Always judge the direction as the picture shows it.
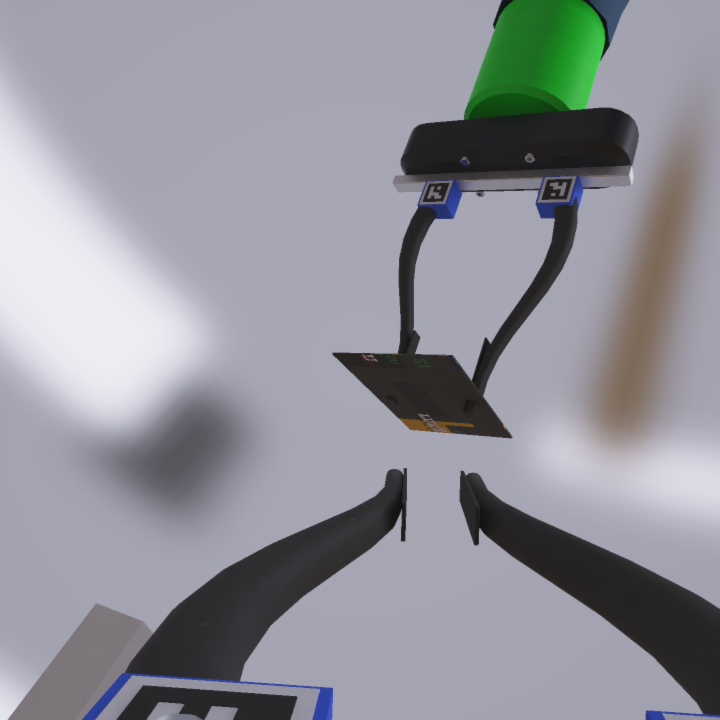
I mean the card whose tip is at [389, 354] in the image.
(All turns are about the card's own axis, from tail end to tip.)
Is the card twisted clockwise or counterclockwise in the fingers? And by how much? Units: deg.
6° counterclockwise
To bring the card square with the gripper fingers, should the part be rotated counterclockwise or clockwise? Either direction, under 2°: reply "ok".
clockwise
